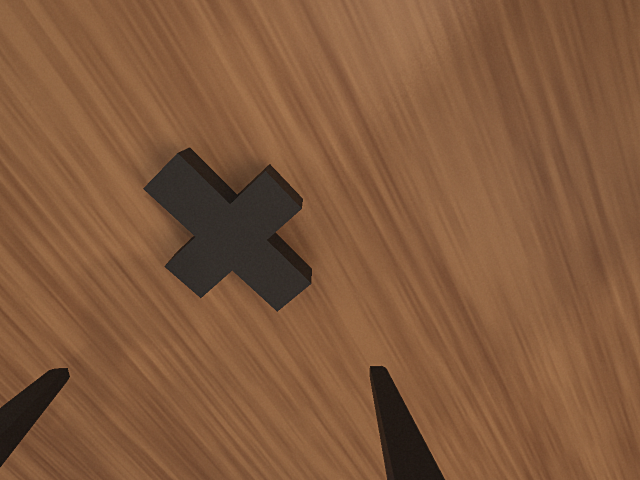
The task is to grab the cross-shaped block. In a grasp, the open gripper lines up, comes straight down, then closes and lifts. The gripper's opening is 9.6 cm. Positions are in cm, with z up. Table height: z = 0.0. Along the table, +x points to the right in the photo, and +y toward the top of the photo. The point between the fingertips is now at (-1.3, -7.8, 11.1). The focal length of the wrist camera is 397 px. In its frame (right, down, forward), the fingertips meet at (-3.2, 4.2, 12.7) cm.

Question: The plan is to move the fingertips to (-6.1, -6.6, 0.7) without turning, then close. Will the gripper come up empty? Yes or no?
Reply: Yes

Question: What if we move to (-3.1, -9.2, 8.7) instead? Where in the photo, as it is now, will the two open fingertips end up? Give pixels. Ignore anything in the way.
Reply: (66, 361) and (312, 359)

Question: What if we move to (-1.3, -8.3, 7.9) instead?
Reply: (118, 331) and (359, 329)

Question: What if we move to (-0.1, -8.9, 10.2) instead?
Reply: (125, 383) and (399, 380)

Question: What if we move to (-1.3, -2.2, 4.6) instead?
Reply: (128, 162) and (356, 161)

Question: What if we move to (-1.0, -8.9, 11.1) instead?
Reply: (86, 401) and (377, 399)

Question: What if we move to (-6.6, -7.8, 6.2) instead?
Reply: (10, 298) and (233, 296)
